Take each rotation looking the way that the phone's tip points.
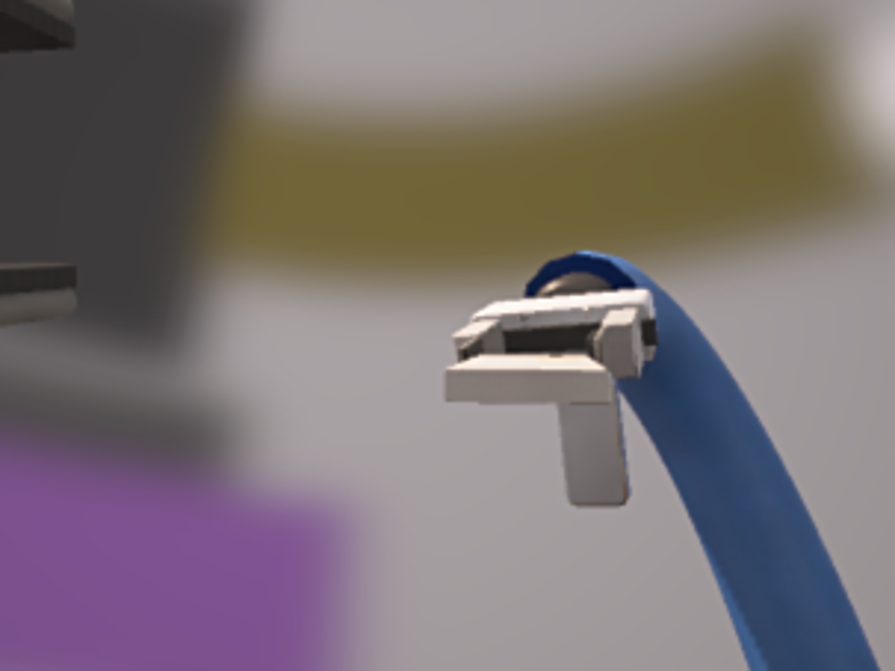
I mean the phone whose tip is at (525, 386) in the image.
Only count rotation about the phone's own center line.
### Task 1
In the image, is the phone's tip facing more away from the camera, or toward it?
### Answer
Toward
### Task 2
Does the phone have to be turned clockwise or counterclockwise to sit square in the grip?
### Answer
Clockwise
